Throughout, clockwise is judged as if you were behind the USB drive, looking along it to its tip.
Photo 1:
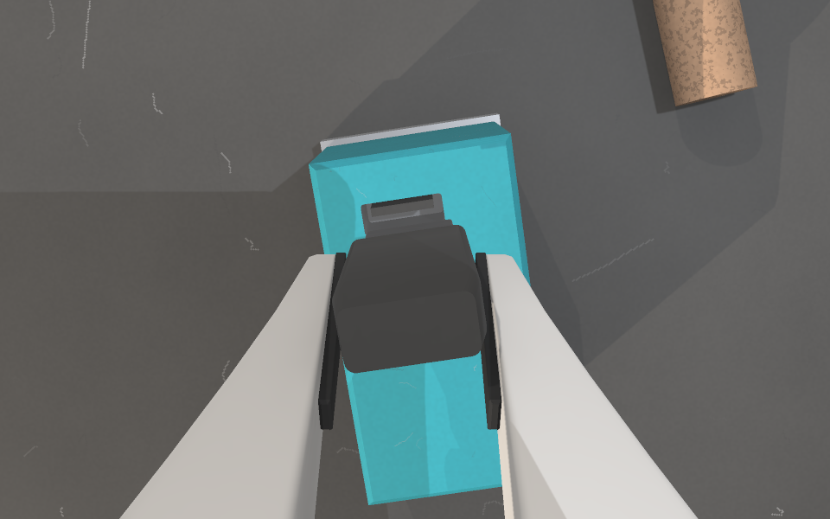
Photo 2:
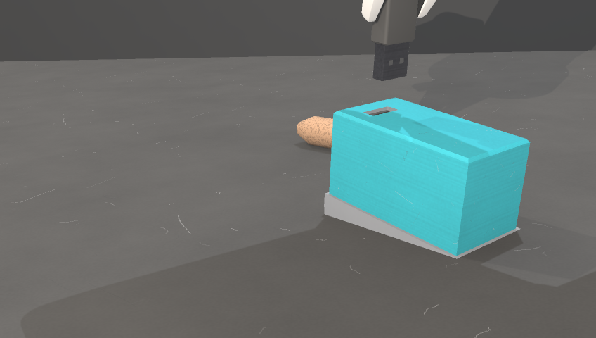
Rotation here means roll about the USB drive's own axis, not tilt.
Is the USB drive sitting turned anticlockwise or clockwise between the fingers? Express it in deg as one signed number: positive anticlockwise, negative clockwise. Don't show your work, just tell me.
+9

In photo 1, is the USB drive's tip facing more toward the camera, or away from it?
Away

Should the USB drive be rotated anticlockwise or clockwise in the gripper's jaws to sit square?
Clockwise
